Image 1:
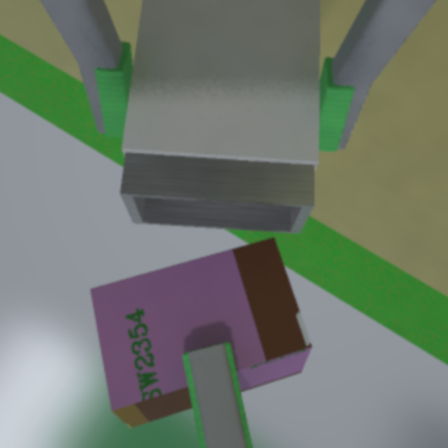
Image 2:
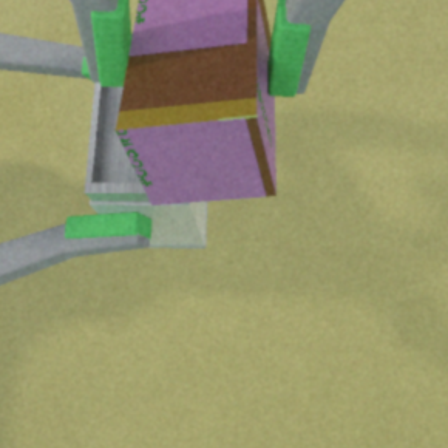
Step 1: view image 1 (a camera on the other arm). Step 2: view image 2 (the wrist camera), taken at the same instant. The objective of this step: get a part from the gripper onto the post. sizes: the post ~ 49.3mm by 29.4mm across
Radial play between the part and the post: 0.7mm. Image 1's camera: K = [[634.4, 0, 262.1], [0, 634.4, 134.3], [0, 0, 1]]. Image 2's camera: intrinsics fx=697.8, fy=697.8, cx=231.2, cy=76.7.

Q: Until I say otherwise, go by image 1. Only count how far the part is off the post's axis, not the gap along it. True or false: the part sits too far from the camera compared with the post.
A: True
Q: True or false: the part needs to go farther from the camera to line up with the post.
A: False
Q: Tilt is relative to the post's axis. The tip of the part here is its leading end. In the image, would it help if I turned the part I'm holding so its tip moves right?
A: Yes
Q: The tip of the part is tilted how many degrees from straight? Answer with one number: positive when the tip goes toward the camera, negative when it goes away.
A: -10°
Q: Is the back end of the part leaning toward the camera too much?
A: Yes
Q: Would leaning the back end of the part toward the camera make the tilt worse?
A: Yes
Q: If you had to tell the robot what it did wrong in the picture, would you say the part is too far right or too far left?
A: I'd say it's too far left.
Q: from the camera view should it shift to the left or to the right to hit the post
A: to the right
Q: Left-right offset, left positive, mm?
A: 6.7 mm
